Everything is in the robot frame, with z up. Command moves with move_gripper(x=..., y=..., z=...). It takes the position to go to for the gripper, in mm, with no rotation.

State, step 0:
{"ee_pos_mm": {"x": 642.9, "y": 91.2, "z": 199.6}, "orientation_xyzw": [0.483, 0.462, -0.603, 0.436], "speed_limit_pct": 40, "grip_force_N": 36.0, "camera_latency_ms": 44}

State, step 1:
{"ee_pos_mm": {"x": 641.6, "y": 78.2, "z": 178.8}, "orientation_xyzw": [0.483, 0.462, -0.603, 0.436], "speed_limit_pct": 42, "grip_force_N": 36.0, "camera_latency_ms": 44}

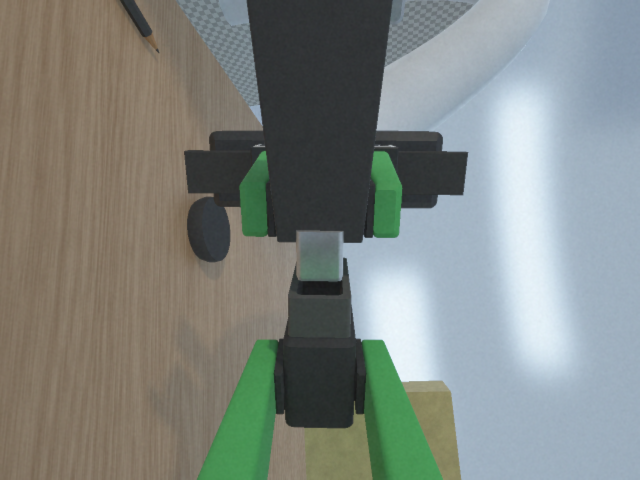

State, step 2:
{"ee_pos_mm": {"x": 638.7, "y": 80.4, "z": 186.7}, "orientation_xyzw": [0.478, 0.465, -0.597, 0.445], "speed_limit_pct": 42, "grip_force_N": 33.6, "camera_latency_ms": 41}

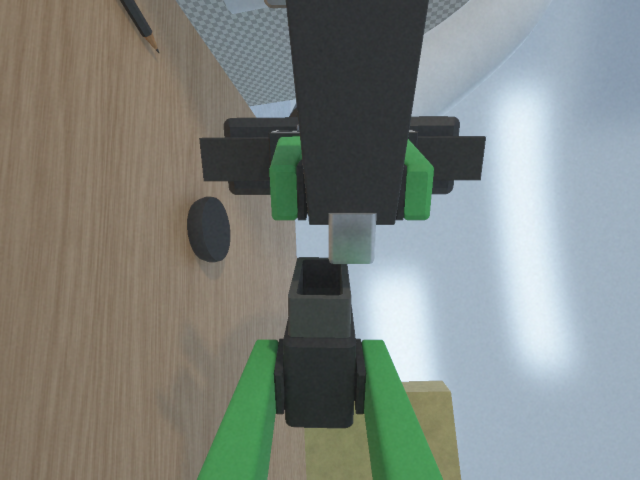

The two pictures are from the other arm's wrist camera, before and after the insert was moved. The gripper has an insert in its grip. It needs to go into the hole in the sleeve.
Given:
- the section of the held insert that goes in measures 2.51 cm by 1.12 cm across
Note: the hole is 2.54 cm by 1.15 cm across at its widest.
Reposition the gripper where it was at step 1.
move_gripper(x=641.6, y=78.2, z=178.8)
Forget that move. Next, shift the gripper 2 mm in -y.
move_gripper(x=638.7, y=78.4, z=186.7)
